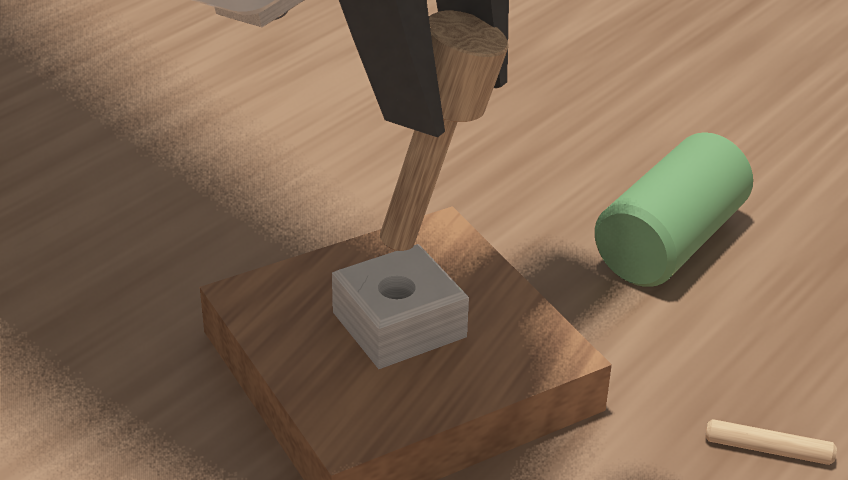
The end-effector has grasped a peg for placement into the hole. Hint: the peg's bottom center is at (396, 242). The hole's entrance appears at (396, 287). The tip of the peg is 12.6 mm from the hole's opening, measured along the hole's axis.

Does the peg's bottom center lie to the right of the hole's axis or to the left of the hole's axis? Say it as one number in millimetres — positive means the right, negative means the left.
-0.3
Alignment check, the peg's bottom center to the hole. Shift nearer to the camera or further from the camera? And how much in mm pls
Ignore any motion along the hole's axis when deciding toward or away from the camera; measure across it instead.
nearer, 3.0 mm
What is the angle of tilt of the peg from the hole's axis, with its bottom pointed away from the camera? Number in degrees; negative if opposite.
0
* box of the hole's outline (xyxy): [378, 275, 415, 299]
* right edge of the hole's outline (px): (415, 287)
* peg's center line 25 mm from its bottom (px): (422, 163)
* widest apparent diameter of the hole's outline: 37 px
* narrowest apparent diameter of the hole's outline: 23 px
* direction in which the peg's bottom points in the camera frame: [-0.28, 0.78, 0.57]
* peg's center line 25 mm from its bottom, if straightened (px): (396, 160)
